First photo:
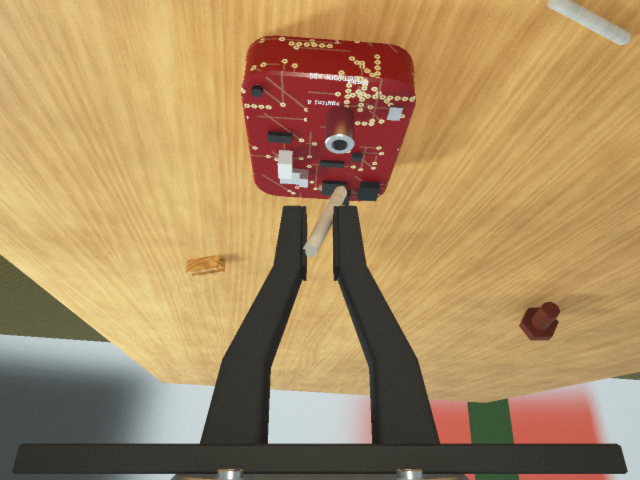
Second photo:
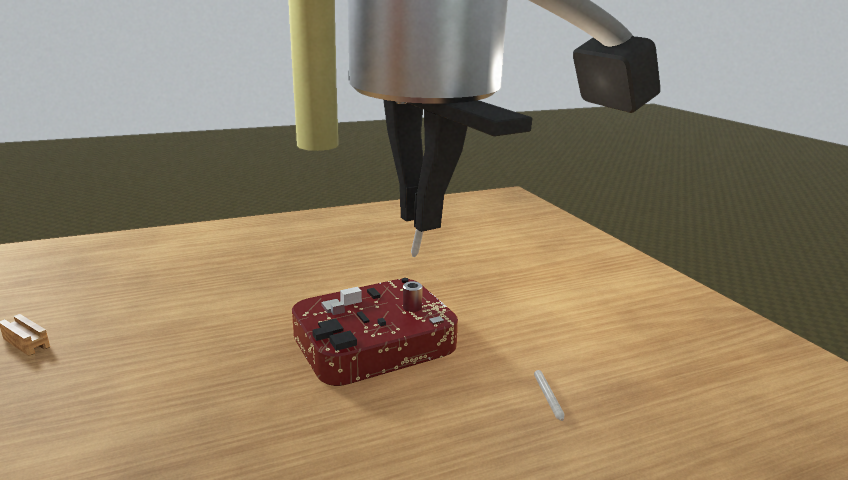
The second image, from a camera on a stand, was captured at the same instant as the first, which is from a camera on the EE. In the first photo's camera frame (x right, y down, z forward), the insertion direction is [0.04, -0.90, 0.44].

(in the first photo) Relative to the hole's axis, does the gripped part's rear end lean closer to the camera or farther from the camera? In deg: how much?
25° closer
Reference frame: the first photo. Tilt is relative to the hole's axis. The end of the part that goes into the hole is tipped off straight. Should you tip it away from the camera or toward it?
toward
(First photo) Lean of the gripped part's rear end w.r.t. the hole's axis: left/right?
Left
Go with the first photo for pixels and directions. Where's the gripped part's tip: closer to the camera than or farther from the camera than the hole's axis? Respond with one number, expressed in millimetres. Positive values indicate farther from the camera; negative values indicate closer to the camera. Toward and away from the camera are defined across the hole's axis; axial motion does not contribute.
1
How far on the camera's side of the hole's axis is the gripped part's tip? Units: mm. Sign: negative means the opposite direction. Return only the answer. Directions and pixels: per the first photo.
-1
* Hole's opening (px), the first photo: (339, 145)
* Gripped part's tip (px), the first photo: (342, 187)
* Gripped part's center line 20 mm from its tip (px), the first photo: (325, 222)
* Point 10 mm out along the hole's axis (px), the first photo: (339, 168)
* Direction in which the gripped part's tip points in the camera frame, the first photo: [0.30, -0.60, 0.74]
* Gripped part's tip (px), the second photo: (413, 257)
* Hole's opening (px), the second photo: (412, 285)
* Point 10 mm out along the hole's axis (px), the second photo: (413, 268)
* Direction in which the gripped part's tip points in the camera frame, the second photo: [-0.22, 0.97, -0.07]
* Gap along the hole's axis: 17 mm
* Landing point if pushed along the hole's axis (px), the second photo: (413, 286)
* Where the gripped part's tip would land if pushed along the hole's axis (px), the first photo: (343, 146)
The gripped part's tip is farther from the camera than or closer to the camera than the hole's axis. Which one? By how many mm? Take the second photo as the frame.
2 mm closer
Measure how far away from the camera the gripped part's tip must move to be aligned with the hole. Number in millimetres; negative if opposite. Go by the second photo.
2
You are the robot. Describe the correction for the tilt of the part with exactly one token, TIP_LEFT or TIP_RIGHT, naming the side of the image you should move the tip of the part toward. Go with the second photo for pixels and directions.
TIP_RIGHT
